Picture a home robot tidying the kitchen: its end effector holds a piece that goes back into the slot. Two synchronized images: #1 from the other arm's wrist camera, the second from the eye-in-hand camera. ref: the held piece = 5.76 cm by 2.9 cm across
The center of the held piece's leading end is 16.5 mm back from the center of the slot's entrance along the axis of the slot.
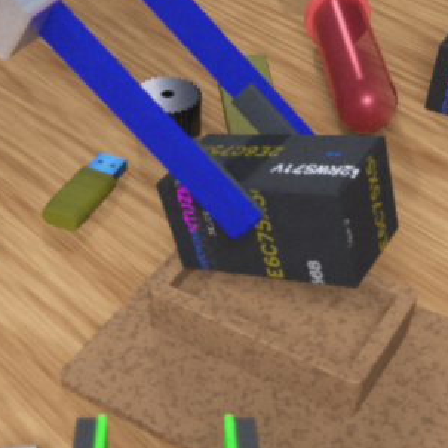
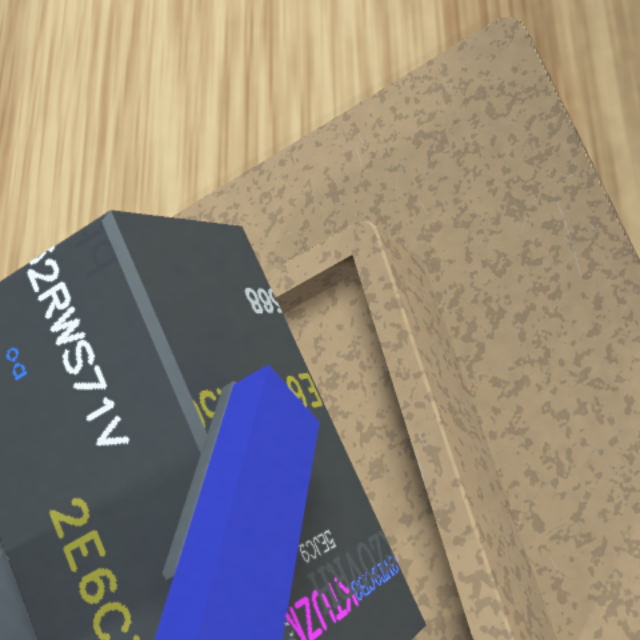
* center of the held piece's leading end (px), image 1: (287, 250)
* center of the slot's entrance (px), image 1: (282, 289)
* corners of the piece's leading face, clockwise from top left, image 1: (231, 219), (394, 232), (355, 288), (188, 268)
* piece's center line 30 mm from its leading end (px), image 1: (266, 161)
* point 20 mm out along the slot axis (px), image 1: (288, 241)
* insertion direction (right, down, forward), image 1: [0.02, 0.66, 0.75]
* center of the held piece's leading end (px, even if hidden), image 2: (246, 462)
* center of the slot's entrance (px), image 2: (313, 480)
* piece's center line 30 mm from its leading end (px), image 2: (106, 508)
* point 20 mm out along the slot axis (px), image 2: (230, 461)
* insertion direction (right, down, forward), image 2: [0.43, 0.35, 0.83]
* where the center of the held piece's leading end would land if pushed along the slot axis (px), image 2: (312, 478)
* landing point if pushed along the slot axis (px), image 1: (283, 290)
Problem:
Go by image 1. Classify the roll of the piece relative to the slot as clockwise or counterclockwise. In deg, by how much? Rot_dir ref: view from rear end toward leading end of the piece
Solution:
counterclockwise, 1°
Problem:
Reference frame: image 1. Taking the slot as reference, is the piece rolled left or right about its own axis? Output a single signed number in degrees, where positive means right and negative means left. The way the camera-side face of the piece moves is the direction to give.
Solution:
1
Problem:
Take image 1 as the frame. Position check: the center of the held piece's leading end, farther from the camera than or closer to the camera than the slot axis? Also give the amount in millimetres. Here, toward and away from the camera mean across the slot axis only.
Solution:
closer, 0.2 mm
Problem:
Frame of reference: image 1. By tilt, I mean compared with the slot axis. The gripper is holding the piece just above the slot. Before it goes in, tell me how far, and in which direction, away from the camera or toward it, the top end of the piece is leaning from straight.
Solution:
8 degrees, away from the camera
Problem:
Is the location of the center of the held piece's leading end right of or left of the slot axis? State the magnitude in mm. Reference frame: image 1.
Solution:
right, 0.3 mm
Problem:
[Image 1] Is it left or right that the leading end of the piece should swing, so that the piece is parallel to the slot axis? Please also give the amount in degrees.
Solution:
left, 17°
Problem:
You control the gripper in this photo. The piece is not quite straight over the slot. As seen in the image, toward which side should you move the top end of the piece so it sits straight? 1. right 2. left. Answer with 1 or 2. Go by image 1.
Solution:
1
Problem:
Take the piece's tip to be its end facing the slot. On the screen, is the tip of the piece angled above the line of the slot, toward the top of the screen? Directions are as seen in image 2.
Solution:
Yes
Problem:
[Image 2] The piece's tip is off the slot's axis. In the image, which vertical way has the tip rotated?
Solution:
Up
